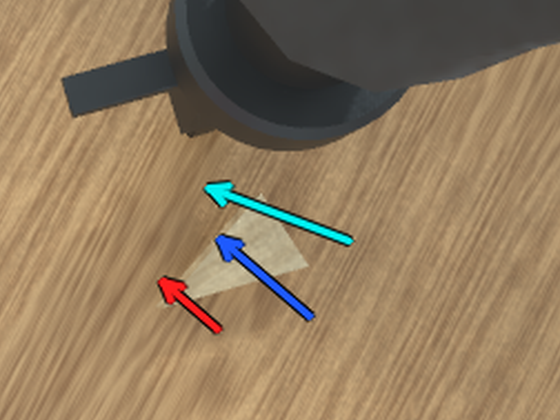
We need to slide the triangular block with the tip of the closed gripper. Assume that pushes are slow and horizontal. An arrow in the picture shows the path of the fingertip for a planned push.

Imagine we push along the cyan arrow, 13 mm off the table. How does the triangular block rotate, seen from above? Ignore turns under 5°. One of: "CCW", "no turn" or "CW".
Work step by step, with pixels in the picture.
The push goes from [349, 240] to [209, 188].
In the picture, it goes mostly left.
The center of mass is at [237, 256].
The push's line passes above the center of mass.
Pushing left, above the center of mass, turns it counterclockwise.
Answer: CCW
